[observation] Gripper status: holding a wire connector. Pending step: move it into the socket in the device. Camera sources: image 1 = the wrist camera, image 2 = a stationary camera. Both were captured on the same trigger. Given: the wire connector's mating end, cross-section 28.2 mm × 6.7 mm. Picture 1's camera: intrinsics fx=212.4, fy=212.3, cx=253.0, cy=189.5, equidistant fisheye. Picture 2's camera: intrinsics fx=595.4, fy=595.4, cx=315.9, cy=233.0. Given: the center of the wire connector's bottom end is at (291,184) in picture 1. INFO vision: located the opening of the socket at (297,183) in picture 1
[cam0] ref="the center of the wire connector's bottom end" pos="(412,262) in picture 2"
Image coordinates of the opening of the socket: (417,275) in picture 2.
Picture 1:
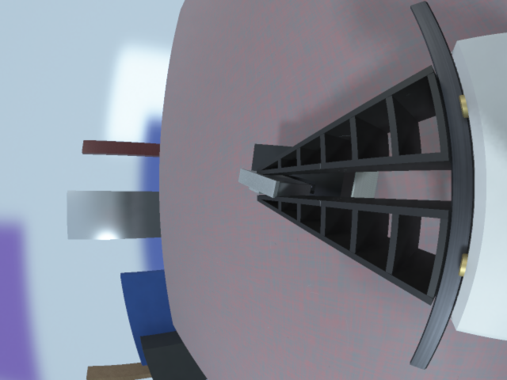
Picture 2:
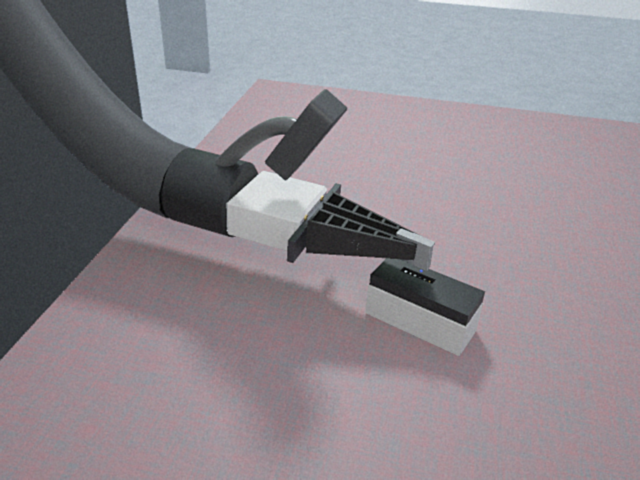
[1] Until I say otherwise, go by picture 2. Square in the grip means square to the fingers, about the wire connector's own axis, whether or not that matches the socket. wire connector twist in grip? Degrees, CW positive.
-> +13.9°
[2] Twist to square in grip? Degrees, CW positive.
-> -13.9°
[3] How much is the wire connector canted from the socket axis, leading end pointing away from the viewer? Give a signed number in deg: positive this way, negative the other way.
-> 1.8
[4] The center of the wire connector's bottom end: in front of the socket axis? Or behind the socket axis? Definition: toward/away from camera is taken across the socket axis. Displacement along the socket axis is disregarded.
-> behind
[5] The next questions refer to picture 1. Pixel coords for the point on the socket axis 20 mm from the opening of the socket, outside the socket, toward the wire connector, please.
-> (270,182)
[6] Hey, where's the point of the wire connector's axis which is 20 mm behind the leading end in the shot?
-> (262,182)
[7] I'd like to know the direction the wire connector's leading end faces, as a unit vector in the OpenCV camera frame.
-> [0.82, 0.05, 0.57]
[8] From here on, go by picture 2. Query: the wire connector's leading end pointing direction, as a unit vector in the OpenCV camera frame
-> [0.00, 0.81, 0.59]
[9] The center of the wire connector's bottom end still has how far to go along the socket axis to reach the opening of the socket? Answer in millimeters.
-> 10 mm
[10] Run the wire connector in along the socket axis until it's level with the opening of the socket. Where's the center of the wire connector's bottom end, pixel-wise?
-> (411,272)
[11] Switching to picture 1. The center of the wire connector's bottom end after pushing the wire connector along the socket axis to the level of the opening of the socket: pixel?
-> (304,185)
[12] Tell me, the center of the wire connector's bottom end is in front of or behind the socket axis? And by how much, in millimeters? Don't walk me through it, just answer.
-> in front, 6 mm
